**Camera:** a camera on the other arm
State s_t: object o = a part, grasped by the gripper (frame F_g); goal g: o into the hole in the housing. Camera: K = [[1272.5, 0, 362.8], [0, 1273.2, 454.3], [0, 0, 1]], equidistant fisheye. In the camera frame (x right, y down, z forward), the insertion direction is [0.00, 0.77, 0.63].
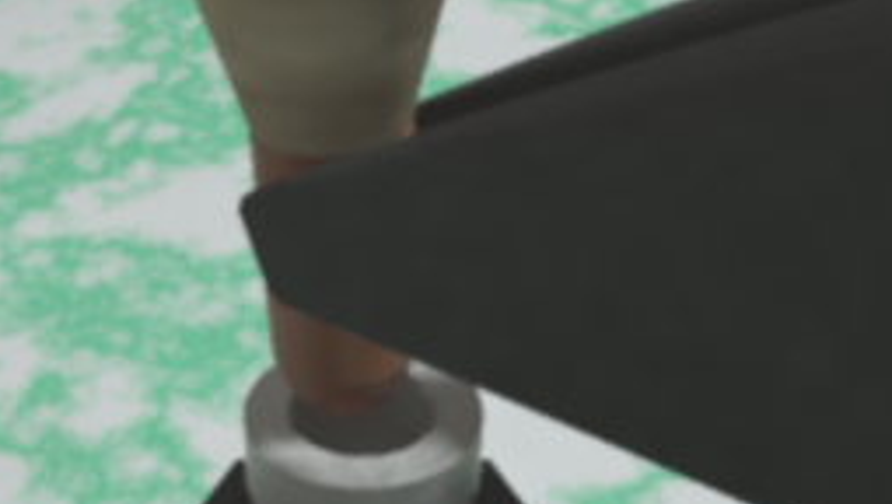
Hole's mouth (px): (363, 409)
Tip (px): (348, 398)
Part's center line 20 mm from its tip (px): (337, 234)
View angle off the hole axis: 53°
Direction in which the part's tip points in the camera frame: [0.05, 0.79, 0.61]

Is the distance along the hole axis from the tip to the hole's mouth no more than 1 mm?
Yes
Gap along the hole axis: 0.3 mm
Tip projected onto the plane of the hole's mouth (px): (348, 401)

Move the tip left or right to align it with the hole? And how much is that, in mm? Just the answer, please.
1.6 mm right

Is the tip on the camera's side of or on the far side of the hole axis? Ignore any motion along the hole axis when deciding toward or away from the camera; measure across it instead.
Far side

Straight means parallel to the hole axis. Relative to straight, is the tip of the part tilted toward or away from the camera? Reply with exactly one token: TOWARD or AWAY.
TOWARD

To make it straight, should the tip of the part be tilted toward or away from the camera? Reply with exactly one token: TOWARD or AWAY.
AWAY
